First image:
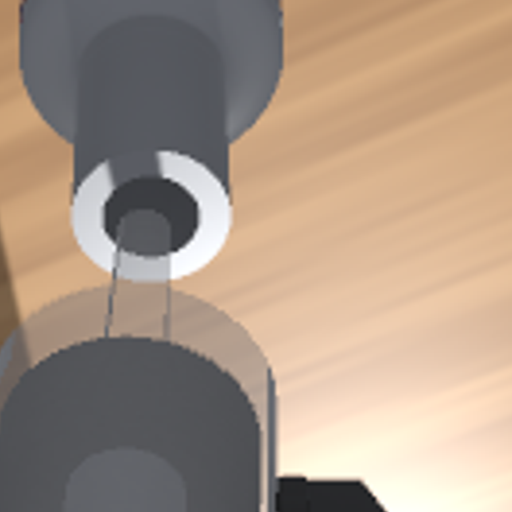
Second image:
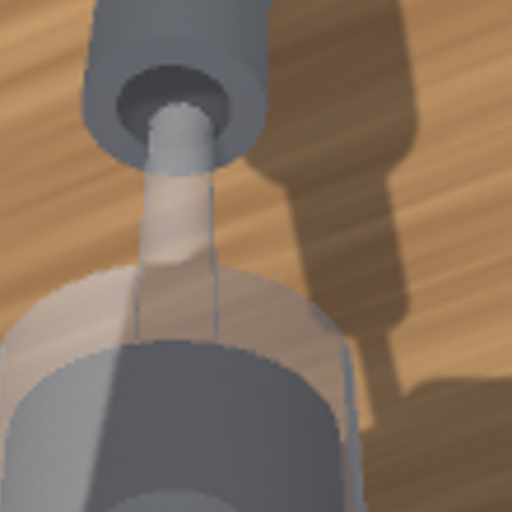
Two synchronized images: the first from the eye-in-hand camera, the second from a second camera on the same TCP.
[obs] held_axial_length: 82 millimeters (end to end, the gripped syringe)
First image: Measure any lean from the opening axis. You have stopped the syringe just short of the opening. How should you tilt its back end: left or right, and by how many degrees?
Right, 2°
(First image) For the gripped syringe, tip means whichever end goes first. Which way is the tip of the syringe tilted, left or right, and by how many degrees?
Right, 2 degrees
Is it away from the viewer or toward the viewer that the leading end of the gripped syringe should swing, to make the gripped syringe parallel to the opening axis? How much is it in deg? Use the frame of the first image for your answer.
toward, 1°
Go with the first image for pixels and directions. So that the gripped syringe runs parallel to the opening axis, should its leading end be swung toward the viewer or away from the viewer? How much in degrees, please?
toward, 1°
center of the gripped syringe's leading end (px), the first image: (144, 230)
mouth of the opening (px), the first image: (151, 217)
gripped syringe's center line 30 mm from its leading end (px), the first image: (128, 461)
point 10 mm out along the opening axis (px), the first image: (151, 290)
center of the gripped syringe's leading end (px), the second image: (180, 125)
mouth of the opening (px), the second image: (173, 109)
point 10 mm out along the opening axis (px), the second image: (165, 208)
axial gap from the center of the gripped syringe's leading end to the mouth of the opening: 1.8 mm
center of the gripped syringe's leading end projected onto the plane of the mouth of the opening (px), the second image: (182, 108)
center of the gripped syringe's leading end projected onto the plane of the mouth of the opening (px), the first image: (144, 217)
